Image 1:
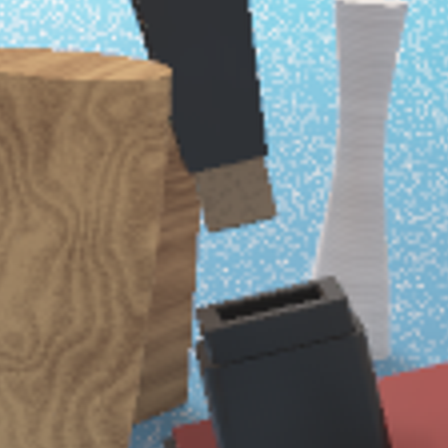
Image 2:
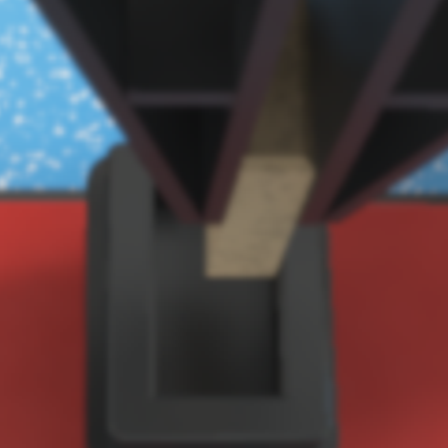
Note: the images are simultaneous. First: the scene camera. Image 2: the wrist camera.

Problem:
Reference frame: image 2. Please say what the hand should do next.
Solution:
It's lined up and straight, so guide it straight in.
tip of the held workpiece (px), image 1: x=241, y=224
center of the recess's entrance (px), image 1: x=270, y=302
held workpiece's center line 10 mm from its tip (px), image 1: x=231, y=178
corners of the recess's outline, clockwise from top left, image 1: x=217, y=307, x=315, y=284, x=324, y=297, x=223, y=321
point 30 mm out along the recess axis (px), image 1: x=239, y=167
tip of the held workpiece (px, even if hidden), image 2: x=237, y=196
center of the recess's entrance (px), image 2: x=217, y=285
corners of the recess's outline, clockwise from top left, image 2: x=153, y=182, x=275, y=183, x=283, y=393, x=156, y=393
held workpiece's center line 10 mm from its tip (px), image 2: x=250, y=149
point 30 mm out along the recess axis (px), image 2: x=251, y=163
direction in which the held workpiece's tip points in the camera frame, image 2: [-0.05, 0.27, 0.96]
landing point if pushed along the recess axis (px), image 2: x=218, y=265
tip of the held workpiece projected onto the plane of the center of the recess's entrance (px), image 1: x=260, y=304
